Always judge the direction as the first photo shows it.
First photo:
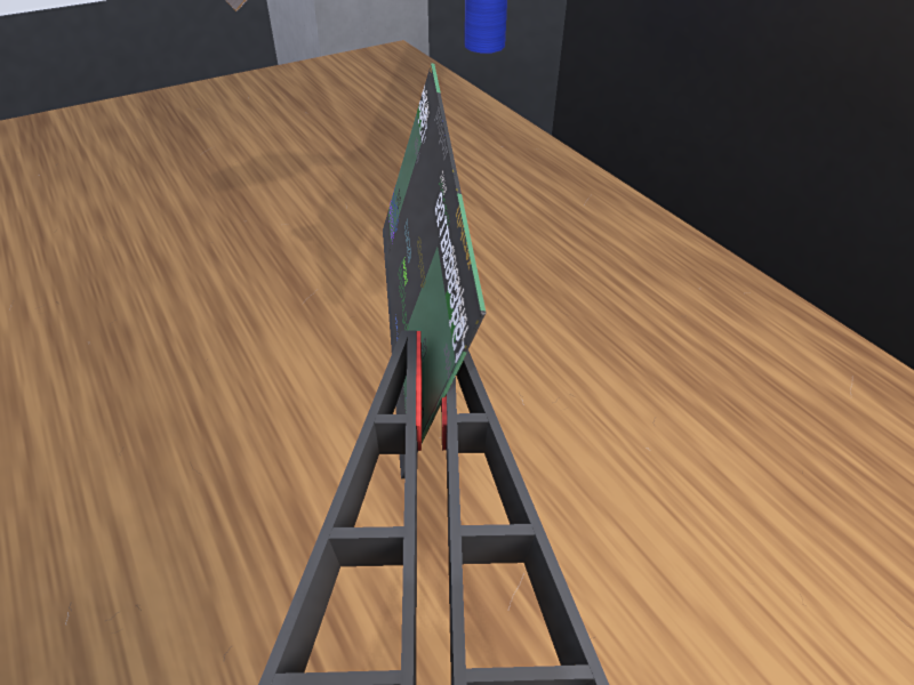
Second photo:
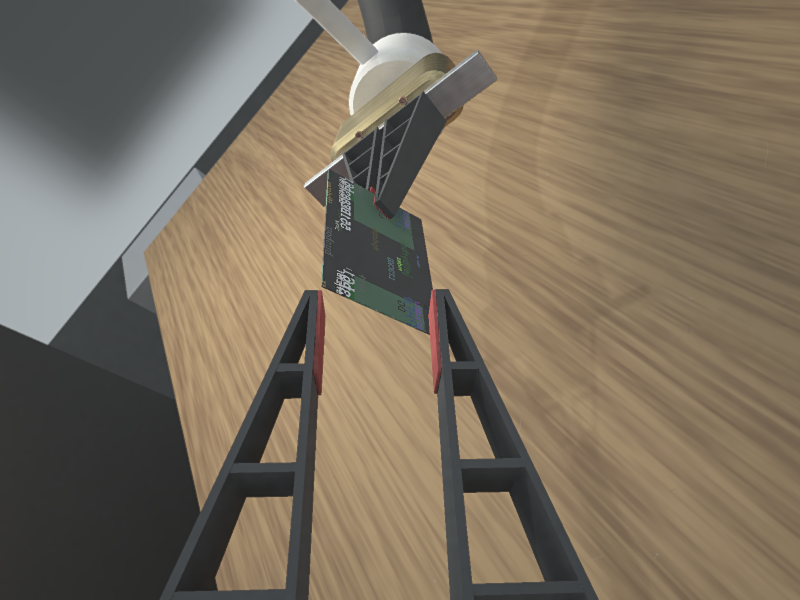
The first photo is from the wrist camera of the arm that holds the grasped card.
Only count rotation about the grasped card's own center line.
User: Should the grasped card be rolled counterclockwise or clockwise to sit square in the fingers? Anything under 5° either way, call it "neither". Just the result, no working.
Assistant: Counterclockwise
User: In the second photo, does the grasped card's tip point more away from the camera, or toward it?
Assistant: Toward
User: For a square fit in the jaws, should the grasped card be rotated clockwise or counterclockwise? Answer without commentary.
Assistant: Counterclockwise
